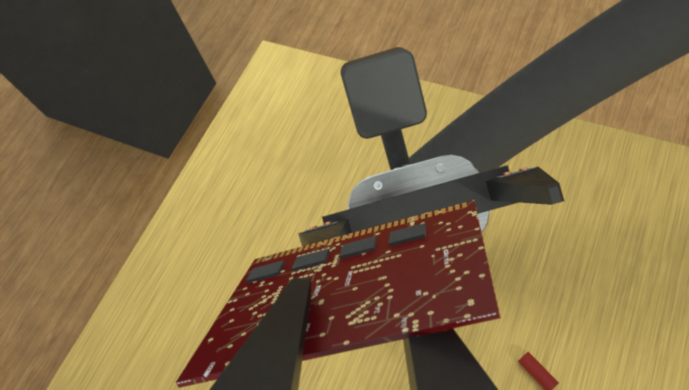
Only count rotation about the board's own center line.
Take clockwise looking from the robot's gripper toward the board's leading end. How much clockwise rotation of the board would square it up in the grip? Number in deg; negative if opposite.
19
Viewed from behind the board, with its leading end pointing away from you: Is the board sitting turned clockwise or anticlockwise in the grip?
Anticlockwise
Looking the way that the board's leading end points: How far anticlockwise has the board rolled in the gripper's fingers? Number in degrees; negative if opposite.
19
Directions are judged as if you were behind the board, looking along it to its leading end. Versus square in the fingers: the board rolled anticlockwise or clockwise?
Anticlockwise
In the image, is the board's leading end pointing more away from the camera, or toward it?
Away
